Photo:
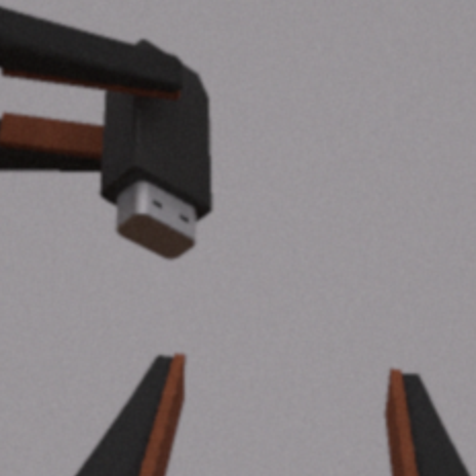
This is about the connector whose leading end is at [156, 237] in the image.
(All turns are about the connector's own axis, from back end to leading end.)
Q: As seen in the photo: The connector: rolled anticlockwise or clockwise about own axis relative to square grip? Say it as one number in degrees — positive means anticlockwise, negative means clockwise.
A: -31
